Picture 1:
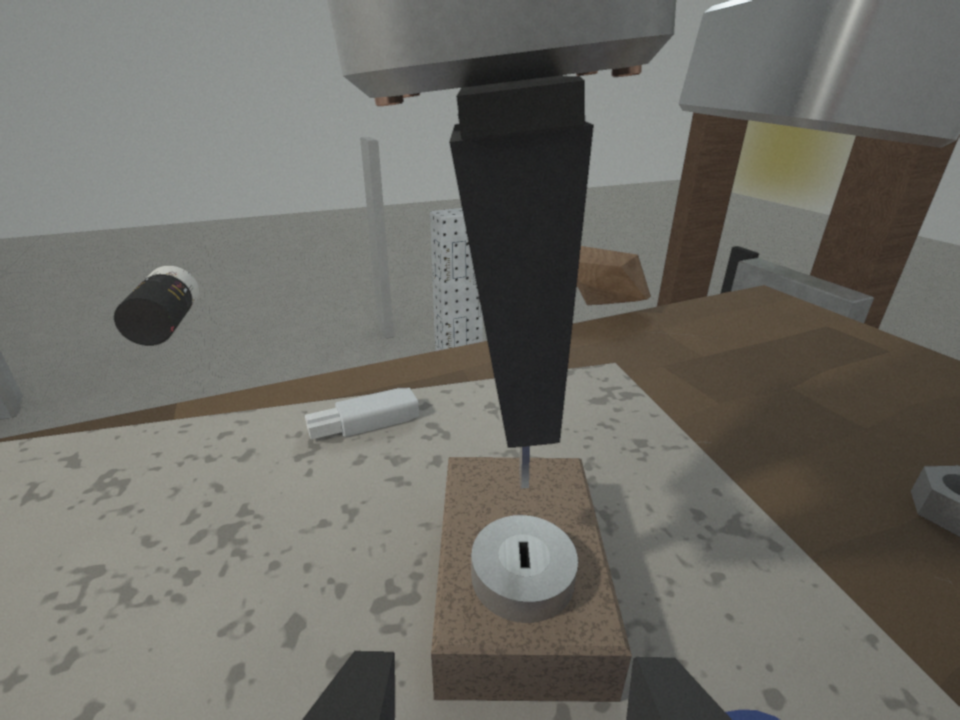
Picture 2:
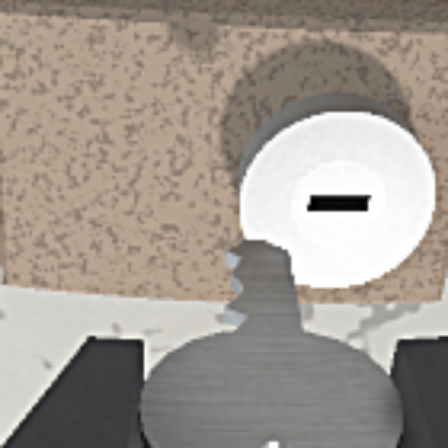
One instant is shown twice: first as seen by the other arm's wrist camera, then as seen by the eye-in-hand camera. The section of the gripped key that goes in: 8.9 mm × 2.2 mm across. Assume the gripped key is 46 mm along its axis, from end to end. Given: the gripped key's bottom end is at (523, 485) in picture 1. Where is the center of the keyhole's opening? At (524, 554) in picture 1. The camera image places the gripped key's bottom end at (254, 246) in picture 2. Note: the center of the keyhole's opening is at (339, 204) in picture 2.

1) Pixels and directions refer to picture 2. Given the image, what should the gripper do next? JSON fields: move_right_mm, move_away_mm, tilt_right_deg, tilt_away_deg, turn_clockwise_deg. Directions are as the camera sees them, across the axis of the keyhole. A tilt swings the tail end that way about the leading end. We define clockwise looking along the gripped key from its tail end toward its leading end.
{"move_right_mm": 13.1, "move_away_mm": 3.5, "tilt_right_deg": 0, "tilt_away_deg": -2, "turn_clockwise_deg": 1}
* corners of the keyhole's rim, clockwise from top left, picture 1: (518, 541), (528, 541), (530, 568), (520, 568)
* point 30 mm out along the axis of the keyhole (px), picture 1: (530, 474)
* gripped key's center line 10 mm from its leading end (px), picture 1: (524, 459)
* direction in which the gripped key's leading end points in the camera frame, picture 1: [0.02, 0.87, 0.49]
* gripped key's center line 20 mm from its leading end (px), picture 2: (263, 335)
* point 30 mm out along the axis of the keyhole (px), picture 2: (374, 311)
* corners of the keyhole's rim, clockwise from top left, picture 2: (308, 195), (370, 195), (368, 212), (307, 212)
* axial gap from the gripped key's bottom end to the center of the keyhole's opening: 14 mm
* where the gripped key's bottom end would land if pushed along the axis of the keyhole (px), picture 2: (250, 202)
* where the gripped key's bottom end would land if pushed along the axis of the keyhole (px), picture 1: (521, 519)
